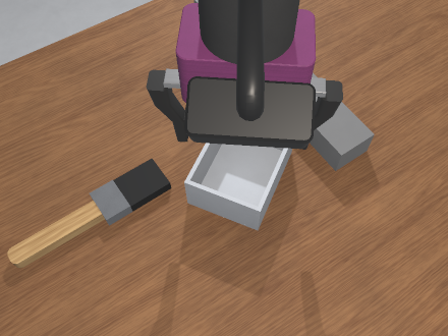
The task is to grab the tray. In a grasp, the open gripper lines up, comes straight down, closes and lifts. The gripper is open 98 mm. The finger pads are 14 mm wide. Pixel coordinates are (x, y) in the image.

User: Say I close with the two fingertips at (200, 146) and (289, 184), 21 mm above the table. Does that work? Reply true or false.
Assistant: true
